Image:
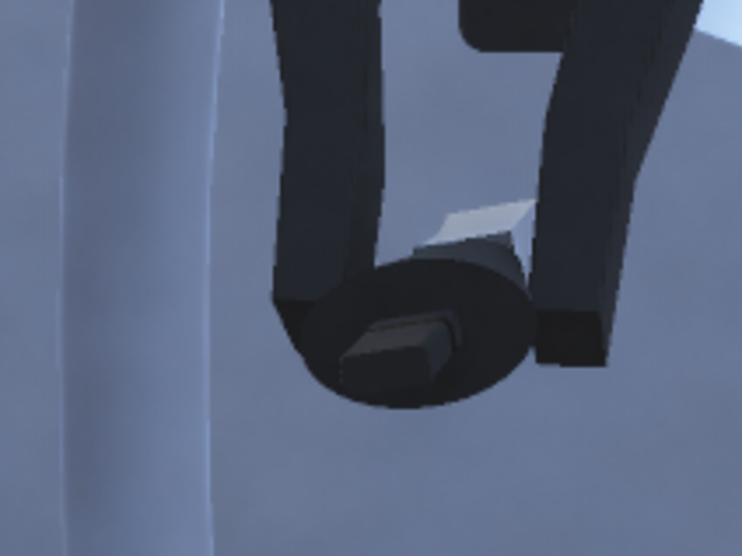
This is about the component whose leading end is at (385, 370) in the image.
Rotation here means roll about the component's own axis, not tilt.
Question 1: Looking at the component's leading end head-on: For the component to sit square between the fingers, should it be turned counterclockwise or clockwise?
clockwise
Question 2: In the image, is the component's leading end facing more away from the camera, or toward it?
toward
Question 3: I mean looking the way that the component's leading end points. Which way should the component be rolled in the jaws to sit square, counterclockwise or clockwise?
counterclockwise
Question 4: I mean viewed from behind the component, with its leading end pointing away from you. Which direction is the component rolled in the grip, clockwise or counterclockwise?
clockwise
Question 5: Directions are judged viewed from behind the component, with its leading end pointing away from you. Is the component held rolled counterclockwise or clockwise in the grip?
clockwise
